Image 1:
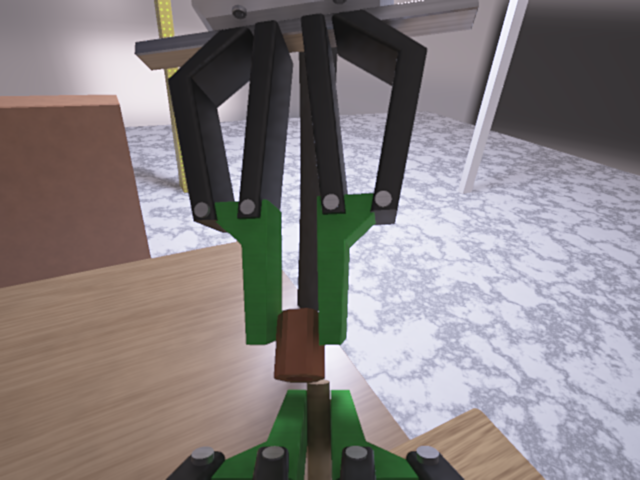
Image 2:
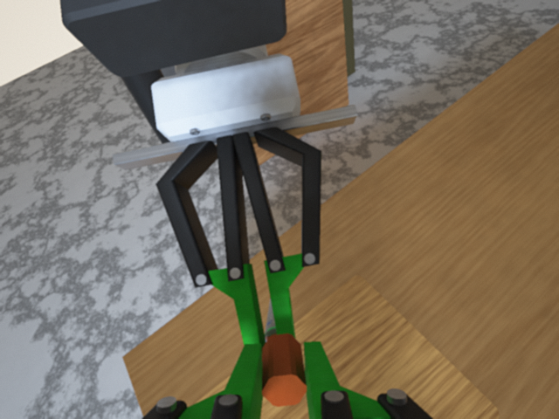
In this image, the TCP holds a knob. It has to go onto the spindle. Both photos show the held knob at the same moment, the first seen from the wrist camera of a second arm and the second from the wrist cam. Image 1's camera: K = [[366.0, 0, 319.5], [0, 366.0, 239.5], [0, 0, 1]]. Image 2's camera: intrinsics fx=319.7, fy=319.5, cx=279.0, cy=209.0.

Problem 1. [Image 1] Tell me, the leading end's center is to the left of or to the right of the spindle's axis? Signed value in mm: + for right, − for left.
-5.9

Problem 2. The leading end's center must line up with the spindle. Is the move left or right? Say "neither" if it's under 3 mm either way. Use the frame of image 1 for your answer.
right

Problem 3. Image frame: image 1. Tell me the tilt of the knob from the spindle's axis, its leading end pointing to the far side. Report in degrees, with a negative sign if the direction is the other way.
-21

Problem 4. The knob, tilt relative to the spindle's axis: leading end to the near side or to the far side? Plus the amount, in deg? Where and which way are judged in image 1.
21 degrees to the near side

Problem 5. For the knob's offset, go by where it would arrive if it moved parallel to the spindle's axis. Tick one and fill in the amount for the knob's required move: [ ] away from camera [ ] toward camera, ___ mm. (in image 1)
Away from camera, 9.8 mm

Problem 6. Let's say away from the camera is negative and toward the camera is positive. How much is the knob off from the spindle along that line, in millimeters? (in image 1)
+9.8 mm
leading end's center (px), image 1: (299, 379)
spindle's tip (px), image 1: (318, 381)
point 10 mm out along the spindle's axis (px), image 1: (317, 349)
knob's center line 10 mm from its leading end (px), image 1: (300, 345)
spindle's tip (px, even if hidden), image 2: (273, 371)
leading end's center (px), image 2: (281, 347)
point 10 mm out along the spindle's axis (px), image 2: (272, 384)
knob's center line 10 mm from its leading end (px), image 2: (283, 368)
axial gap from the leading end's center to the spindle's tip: 3.0 mm
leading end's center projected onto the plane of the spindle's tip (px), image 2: (281, 344)
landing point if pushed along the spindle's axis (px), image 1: (299, 389)

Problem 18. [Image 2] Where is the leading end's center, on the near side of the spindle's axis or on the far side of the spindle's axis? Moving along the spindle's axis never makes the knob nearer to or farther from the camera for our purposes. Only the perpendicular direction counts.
near side

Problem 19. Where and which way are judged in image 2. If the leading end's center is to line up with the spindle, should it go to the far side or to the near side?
far side
